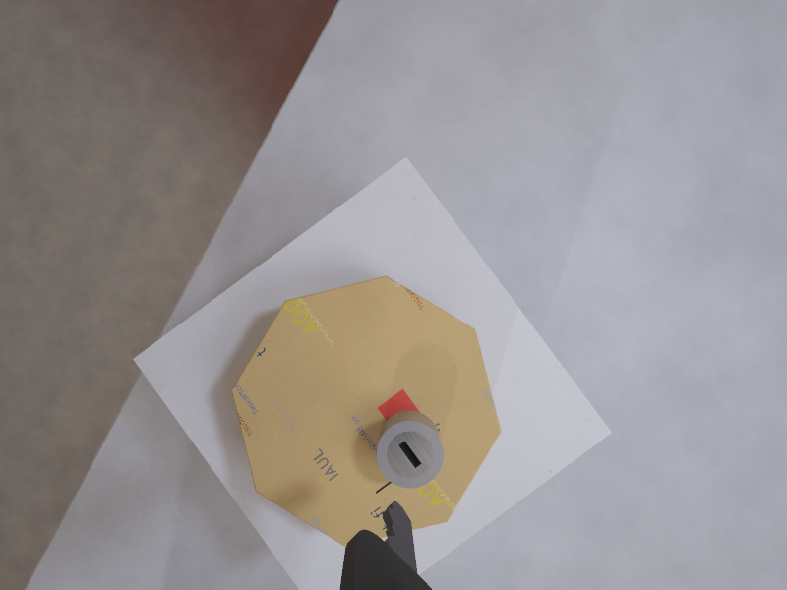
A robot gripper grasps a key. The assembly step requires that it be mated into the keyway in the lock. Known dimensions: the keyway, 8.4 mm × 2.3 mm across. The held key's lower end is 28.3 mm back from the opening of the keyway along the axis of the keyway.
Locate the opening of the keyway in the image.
(410, 454)
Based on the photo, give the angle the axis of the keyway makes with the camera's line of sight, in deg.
18 deg
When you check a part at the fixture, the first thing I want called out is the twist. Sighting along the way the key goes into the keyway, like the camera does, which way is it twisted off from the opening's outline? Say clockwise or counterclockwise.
counterclockwise
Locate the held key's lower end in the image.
(396, 506)
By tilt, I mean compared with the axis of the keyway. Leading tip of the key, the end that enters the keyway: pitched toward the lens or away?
Toward the lens
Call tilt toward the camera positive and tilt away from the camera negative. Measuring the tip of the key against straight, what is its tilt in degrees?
+3°
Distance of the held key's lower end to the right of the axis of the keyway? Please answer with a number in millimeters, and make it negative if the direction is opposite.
-4.0
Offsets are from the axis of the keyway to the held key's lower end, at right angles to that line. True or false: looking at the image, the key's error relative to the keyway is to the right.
False
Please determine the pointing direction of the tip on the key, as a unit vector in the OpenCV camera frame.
[-0.02, -0.04, 1.00]
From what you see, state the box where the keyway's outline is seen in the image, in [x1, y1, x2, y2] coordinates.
[398, 440, 421, 468]
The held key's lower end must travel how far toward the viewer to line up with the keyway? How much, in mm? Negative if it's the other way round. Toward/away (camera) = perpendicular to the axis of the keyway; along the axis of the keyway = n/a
3.2
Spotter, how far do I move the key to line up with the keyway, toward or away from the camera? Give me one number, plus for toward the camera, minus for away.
+3.2 mm
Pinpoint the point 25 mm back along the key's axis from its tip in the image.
(400, 571)
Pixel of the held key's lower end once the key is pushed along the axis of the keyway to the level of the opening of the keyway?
(396, 465)
